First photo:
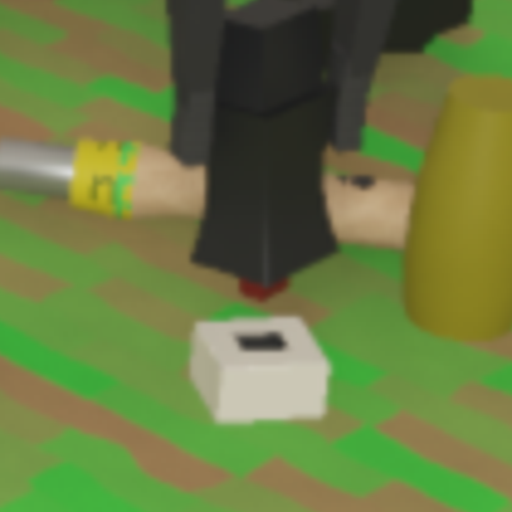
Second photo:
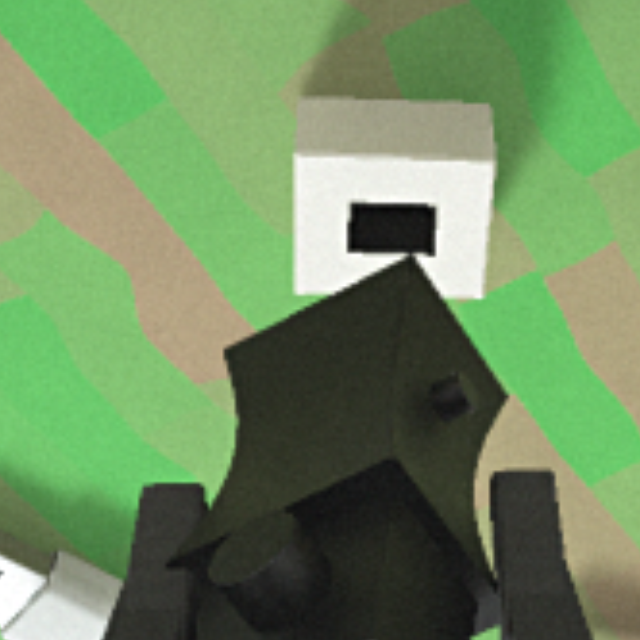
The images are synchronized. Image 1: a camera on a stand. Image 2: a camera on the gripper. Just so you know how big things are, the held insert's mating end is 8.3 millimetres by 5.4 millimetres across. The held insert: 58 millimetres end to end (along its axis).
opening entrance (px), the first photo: [261, 342]
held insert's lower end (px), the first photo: [264, 292]
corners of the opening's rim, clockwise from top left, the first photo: [233, 335], [279, 332], [289, 348], [243, 352]
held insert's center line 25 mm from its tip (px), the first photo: [265, 174]
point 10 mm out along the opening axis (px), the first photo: [266, 298]
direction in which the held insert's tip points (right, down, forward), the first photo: [0.09, 0.92, 0.38]
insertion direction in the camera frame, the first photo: [0.01, 0.88, 0.47]
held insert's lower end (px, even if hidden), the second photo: [371, 336]
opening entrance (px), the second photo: [392, 229]
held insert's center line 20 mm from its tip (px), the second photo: [357, 443]
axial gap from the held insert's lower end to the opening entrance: 14.1 mm
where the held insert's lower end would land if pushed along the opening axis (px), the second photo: [371, 261]
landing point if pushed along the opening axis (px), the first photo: [257, 354]

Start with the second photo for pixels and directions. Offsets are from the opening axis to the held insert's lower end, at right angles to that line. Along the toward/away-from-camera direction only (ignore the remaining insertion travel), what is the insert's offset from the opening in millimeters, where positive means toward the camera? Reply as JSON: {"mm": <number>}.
{"mm": -4.3}

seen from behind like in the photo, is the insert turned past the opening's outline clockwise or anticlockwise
anticlockwise

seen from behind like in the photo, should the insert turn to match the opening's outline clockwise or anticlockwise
clockwise

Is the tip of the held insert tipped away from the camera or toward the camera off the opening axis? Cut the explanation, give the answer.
away

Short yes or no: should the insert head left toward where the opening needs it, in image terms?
No

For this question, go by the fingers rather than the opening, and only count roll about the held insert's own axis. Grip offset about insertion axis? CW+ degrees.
-28.9°

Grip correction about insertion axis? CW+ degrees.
+28.9°
